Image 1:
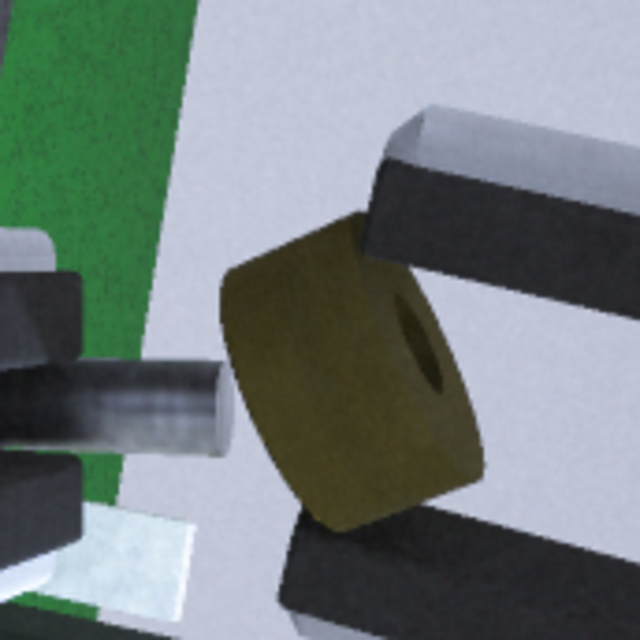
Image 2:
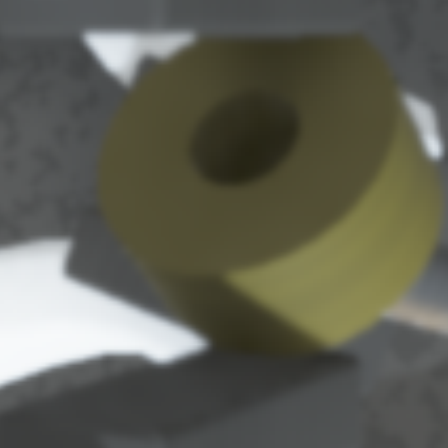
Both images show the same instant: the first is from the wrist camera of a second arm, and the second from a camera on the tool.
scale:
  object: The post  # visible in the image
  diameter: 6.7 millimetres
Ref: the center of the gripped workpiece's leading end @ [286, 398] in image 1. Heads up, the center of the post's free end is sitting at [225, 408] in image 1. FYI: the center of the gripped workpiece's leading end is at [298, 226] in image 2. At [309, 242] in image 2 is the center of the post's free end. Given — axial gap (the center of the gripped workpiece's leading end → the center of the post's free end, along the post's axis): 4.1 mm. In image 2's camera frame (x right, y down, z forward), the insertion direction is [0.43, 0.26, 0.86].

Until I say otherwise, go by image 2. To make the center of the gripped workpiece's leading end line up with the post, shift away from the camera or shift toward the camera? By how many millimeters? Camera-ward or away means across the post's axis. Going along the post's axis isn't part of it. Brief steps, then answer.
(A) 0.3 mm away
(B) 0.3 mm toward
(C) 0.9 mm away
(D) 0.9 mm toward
Image 2: leading end at [298, 226], post at [309, 242]
Image 1: leading end at [286, 398], post at [225, 408]
Let g be the gap along the axis, d the offset away from image 2's camera, and s the offset downward in image 2
s ≈ -0.7 mm
In image 2 it looks 1.0 mm out along the axis: 0.44 g + 0.9 d + 0.01 s = 1.0
In image 1 it looks 4.2 mm out along the axis: 0.98 g - 0.19 d + 0.02 s = 4.2
Solving: g = 4.1 mm, d = -0.9 mm
Answer: C

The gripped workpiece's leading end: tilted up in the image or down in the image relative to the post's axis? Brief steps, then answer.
Leading end at [298, 226]
10 mm back along its center line: [243, 135]
If it were straight, that would be at [227, 201]
The difference has a component of 68.2 px up in the image
At about 16.75 px/mm, that's 68.2 / 16.75 = 4.1 mm
Its back end leans asin(4.1 / 10) = 24° that way, so its leading end points down in the image
Answer: down

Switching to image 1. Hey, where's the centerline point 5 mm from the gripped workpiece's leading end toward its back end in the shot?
[352, 371]

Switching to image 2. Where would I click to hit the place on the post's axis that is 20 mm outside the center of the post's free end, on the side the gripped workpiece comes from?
[163, 192]

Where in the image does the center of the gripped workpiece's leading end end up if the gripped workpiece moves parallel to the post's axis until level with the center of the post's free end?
[324, 235]

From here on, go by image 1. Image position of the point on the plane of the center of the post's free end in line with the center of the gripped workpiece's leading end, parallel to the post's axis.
[227, 396]

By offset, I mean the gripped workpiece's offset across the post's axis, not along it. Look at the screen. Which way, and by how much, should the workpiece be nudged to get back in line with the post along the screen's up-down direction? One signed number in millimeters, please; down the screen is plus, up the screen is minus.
+0.8 mm

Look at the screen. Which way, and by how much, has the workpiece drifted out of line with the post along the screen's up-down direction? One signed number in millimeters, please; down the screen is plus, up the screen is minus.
-0.8 mm

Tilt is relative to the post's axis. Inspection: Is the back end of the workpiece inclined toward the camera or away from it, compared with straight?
The back end is inclined 9° toward the camera.

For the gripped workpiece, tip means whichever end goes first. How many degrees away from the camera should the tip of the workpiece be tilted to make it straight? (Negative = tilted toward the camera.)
-9°
